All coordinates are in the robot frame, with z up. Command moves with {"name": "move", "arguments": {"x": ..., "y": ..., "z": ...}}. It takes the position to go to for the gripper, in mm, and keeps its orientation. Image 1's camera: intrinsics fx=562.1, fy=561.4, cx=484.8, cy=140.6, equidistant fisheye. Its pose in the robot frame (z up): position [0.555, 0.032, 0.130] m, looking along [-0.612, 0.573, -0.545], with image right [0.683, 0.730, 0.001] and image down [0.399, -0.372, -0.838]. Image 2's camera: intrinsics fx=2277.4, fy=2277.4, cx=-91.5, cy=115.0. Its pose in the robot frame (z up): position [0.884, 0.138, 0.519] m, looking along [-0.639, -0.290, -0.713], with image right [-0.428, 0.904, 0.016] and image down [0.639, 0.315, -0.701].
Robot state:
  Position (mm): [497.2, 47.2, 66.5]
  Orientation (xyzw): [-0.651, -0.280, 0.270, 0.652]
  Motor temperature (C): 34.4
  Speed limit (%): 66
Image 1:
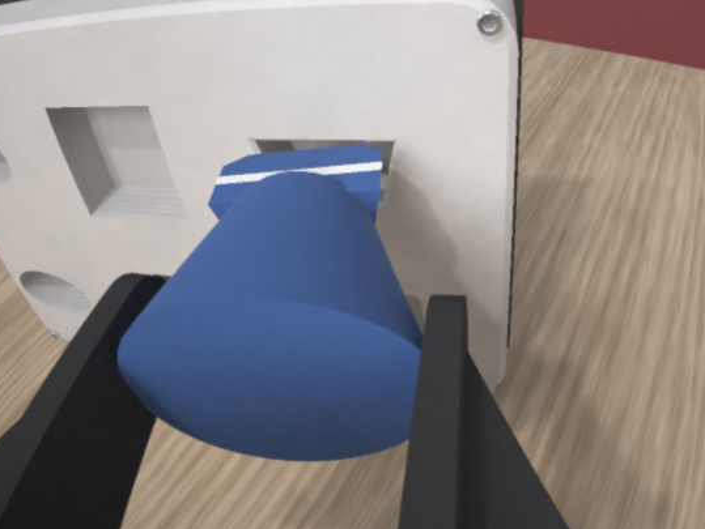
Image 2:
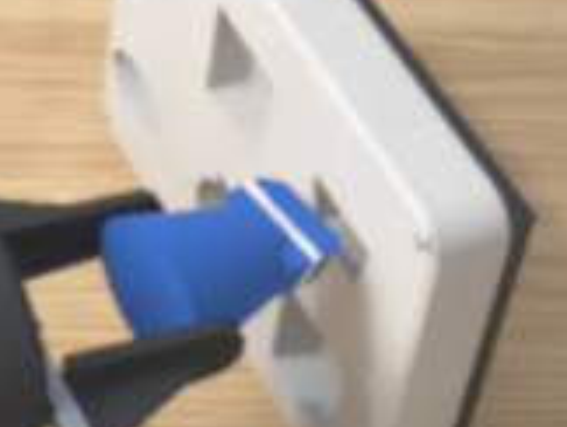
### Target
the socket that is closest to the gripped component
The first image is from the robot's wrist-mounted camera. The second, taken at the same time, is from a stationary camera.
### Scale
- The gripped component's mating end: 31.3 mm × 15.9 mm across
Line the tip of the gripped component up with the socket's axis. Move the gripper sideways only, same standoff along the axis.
{"name": "move", "arguments": {"x": 497.1, "y": 47.1, "z": 60.1}}

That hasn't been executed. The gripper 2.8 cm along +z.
{"name": "move", "arguments": {"x": 497.2, "y": 47.2, "z": 94.5}}
